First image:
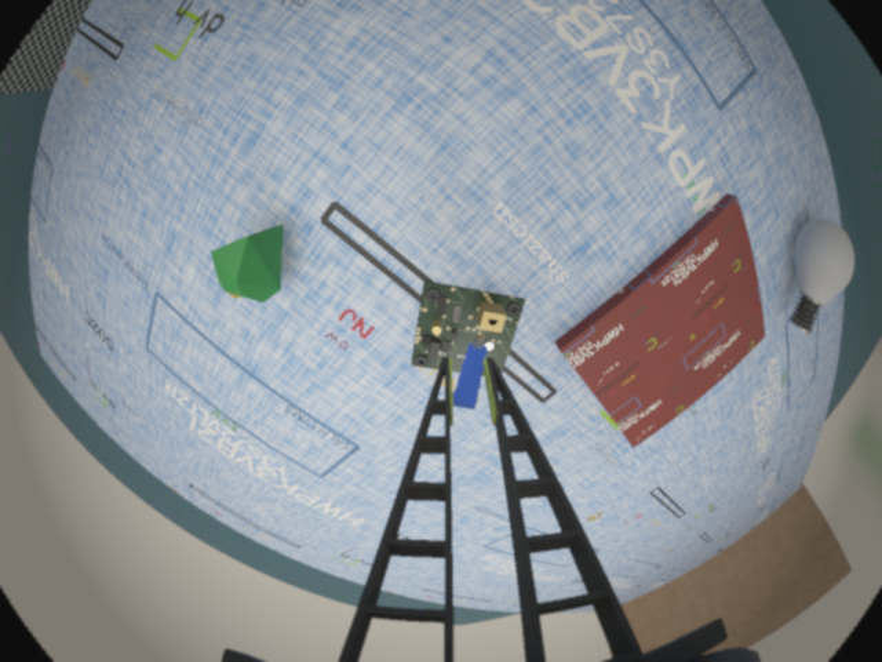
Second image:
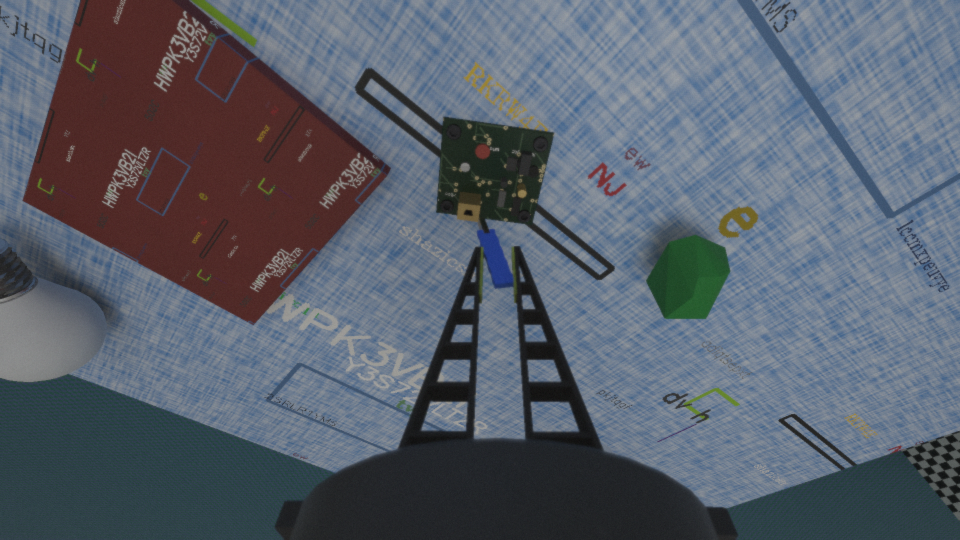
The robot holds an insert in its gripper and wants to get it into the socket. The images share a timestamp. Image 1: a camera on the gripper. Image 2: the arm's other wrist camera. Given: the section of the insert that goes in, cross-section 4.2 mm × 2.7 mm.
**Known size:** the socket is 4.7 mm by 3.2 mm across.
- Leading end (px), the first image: (480, 335)
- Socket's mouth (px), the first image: (492, 322)
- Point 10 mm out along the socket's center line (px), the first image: (495, 332)
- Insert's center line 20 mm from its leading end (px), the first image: (475, 359)
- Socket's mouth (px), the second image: (468, 212)
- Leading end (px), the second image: (481, 219)
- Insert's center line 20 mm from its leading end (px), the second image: (489, 243)
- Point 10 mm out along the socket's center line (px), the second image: (467, 223)
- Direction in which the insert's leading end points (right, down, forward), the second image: [-0.18, -0.62, 0.77]
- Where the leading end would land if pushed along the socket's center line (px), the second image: (481, 209)
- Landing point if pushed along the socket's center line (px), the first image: (478, 325)
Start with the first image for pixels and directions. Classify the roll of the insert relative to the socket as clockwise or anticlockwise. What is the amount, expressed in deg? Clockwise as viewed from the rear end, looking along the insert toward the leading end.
Unclear from this view: probably between 7° clockwise and 24° anticlockwise. A closer look or another angle would help.
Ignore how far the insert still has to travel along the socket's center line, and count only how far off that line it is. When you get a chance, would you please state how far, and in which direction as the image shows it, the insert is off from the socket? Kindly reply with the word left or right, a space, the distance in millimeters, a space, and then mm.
left 6.8 mm
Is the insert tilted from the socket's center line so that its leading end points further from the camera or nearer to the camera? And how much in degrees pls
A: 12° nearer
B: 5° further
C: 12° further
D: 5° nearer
B
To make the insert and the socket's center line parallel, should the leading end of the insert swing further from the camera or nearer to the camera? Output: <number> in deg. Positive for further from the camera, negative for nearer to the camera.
-5
